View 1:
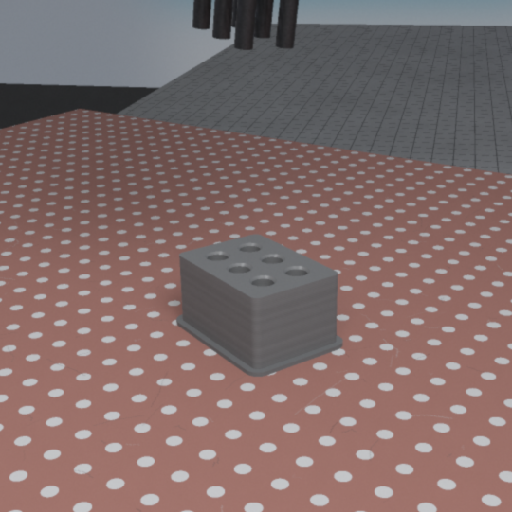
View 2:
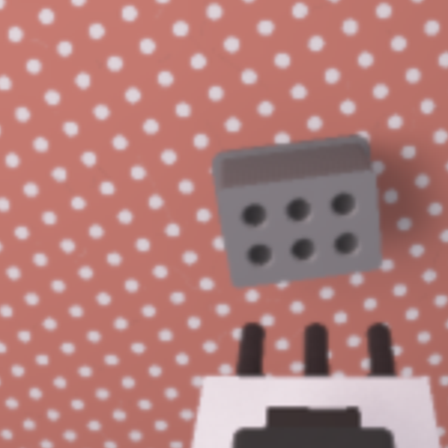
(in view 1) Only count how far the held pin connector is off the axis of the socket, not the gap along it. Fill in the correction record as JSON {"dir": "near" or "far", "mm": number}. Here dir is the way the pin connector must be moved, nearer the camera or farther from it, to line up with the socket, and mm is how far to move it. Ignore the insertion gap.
{"dir": "far", "mm": 5.1}
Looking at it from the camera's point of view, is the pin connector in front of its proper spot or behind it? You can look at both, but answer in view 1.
front
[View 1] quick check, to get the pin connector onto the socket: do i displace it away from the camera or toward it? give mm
away from the camera, 5.1 mm
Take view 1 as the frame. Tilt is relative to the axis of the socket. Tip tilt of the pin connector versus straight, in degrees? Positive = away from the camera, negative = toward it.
+3°
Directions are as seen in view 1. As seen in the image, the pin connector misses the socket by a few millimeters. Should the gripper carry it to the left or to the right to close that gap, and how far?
To the right, 2.8 mm
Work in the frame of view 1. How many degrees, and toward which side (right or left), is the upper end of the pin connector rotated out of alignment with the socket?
6° to the right
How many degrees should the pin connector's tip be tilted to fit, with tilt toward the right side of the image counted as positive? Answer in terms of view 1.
6°
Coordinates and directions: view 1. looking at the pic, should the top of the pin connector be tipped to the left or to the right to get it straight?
left
